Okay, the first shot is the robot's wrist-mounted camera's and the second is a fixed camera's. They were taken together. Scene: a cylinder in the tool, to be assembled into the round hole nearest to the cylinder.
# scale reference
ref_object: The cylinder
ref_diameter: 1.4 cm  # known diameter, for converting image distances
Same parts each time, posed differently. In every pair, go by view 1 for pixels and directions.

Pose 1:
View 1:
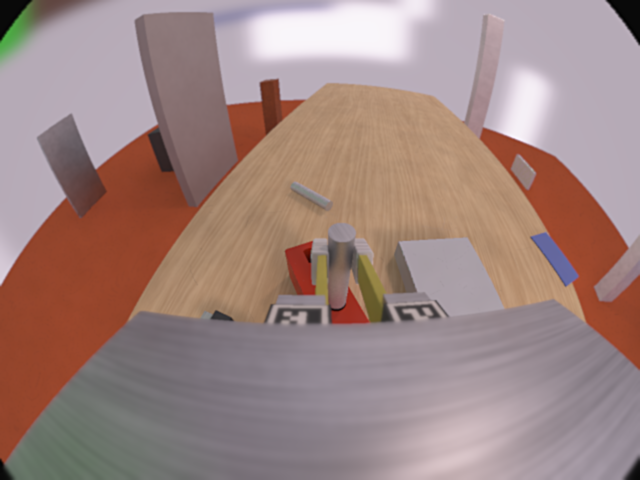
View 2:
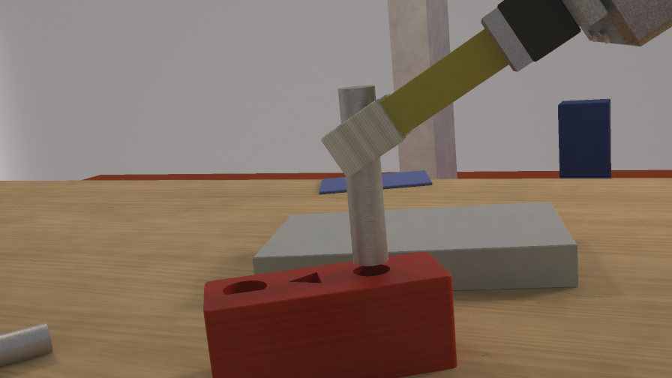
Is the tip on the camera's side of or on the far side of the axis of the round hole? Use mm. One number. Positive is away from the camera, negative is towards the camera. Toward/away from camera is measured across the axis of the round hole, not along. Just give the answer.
0.0
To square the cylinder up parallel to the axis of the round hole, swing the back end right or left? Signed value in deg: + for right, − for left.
0
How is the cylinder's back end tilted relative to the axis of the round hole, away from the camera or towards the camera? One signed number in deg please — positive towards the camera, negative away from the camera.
0
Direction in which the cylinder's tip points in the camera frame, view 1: [0.02, 0.66, 0.75]
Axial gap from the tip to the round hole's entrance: 4.0 mm

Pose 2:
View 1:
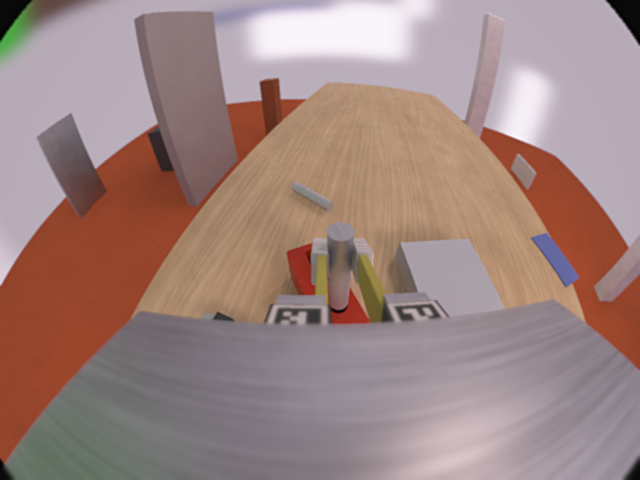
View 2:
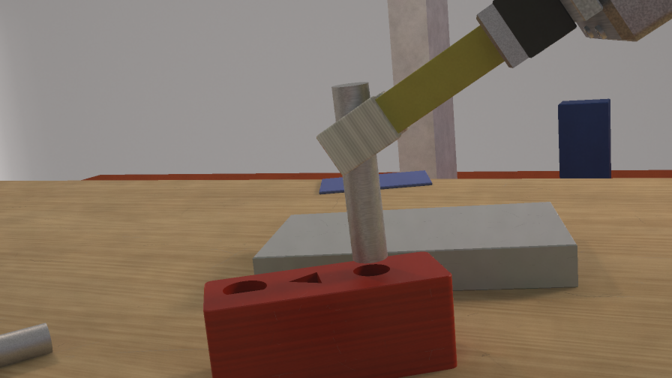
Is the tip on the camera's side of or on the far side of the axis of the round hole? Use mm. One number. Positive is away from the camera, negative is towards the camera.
0.1
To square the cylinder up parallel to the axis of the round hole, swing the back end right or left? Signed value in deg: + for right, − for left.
2
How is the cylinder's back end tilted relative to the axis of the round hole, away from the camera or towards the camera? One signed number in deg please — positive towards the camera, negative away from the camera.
-1
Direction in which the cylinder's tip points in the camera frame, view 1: [0.05, 0.68, 0.73]
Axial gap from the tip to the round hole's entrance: 5.3 mm
